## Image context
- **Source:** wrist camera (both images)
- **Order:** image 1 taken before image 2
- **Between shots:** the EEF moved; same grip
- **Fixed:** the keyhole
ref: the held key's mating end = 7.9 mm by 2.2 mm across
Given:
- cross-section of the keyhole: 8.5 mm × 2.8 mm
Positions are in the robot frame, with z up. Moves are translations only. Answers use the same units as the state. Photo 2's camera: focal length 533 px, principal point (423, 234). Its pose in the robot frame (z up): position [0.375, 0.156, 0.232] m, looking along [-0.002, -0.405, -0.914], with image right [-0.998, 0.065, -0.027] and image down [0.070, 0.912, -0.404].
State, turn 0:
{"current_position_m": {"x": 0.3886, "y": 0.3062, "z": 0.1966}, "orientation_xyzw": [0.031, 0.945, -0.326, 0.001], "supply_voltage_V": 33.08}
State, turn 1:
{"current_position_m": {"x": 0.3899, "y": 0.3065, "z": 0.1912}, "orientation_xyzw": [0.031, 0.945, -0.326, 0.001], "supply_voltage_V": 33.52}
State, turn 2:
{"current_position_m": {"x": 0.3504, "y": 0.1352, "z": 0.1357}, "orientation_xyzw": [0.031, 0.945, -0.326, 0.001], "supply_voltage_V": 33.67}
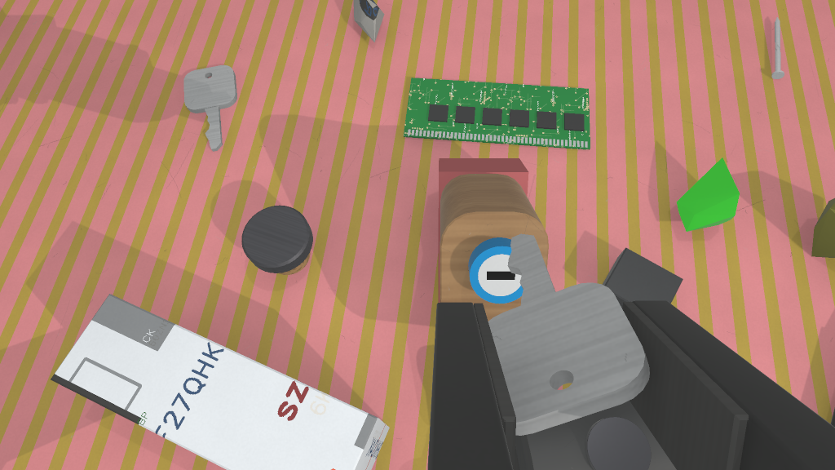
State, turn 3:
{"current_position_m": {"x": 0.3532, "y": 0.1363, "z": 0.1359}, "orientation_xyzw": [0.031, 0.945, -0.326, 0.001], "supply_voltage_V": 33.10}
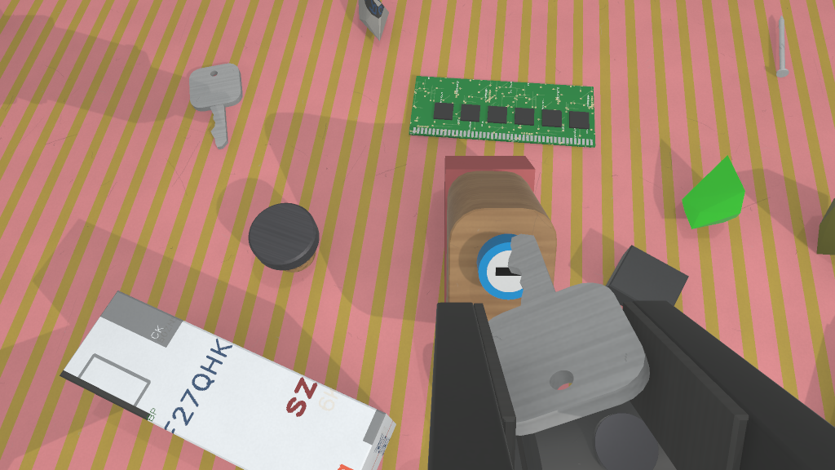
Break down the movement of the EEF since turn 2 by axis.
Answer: {"x": 0.0028, "y": 0.0011, "z": 0.0002}
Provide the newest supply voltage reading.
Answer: 33.10 V
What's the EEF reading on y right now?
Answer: 0.1363 m
